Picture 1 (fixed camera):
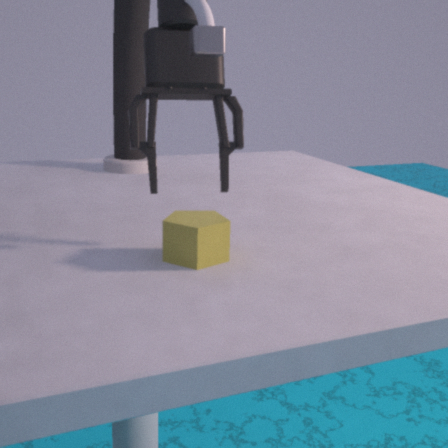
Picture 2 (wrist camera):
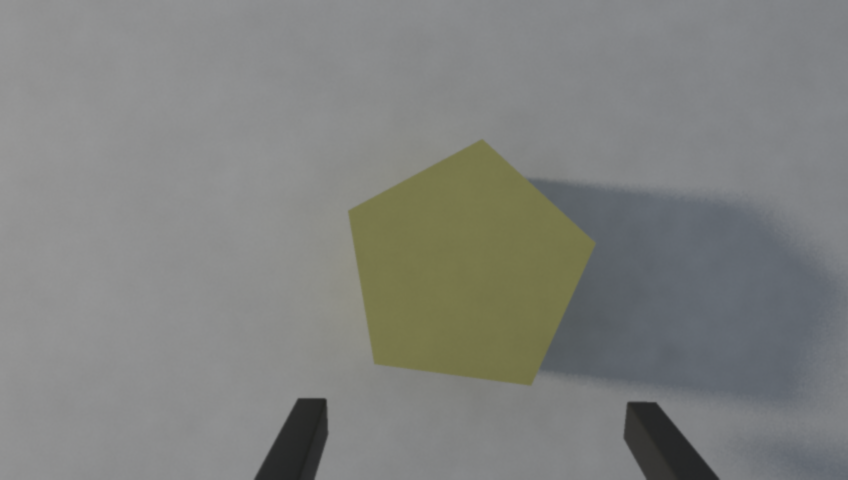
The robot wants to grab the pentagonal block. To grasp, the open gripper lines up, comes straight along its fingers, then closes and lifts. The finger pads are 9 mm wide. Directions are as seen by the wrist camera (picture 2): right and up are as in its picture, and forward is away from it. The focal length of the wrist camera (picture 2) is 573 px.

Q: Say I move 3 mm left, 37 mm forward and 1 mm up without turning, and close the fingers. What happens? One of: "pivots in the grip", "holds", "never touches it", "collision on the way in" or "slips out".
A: slips out

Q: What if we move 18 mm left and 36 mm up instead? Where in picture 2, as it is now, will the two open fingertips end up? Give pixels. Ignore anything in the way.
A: (242, 248) and (539, 250)

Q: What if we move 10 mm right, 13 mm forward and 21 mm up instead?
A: (380, 314) and (649, 317)

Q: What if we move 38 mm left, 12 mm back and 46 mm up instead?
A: (120, 199) and (450, 201)

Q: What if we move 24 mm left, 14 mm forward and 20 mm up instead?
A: (238, 317) and (504, 319)
